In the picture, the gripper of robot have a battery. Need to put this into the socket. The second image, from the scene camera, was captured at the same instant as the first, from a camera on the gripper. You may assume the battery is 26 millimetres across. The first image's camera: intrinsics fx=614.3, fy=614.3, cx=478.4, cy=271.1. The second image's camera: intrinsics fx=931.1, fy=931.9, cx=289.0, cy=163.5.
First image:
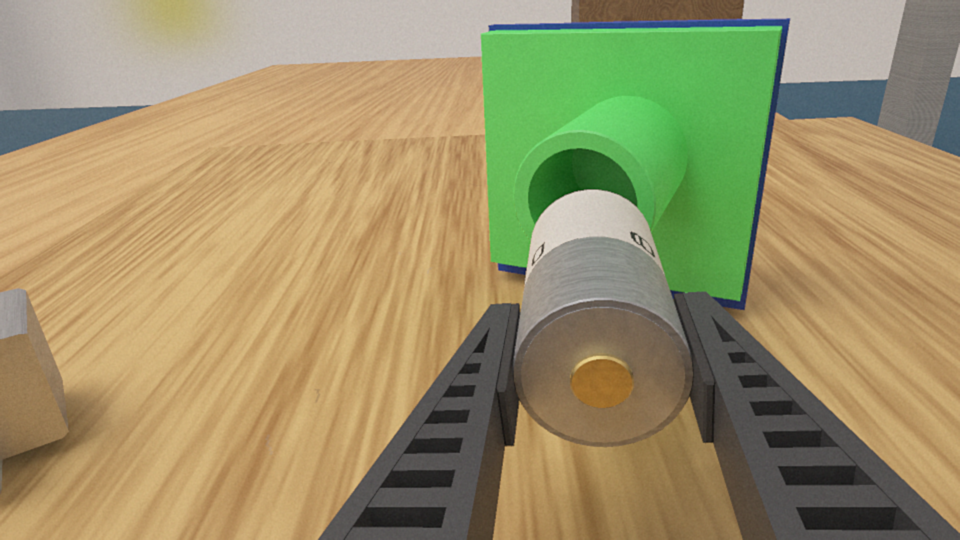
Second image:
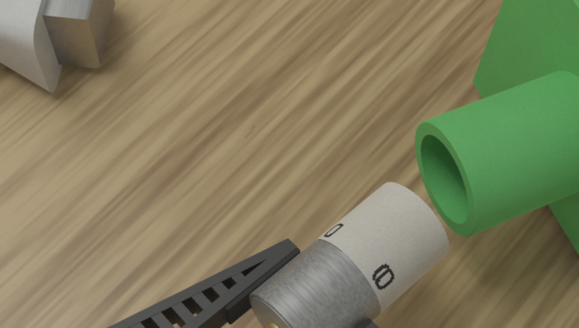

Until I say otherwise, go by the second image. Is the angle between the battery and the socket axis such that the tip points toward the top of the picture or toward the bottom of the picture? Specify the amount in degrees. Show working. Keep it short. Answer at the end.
Tip at [415, 219]
30 mm back along its center line: [336, 286]
If it were straight, that would be at [316, 258]
The difference has a component of 32.8 px toward the bottom of the picture
At about 3.75 px/mm, that's 32.8 / 3.75 = 8.7 mm
Its back end leans asin(8.7 / 30) = 17° that way, so its tip points toward the top of the picture
Final answer: Up, 17 degrees

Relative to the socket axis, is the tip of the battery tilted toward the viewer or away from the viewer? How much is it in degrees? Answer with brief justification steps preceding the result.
If it were straight, the battery would be seen about 72° from end-on
It's seen about 66° from end-on
Its back end leans 72 - 66 = 6° toward the viewer, so its tip points away from the viewer
Final answer: Away, 6 degrees

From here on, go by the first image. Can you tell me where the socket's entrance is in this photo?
[580, 204]

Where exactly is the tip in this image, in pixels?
[590, 246]

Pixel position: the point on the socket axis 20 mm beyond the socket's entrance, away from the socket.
[551, 234]

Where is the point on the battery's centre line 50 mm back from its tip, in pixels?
[601, 378]

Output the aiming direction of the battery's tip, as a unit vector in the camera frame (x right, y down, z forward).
[0.13, -0.42, 0.90]

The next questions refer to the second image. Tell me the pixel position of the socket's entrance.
[443, 179]

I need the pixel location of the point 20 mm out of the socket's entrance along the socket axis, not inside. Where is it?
[379, 204]

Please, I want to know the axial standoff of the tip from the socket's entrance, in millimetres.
11.0 mm

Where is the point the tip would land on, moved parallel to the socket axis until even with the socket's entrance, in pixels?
[449, 205]

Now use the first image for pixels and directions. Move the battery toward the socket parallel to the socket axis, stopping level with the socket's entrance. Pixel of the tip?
[604, 229]

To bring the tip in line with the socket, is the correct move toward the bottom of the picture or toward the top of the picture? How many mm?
Up, 5.2 mm
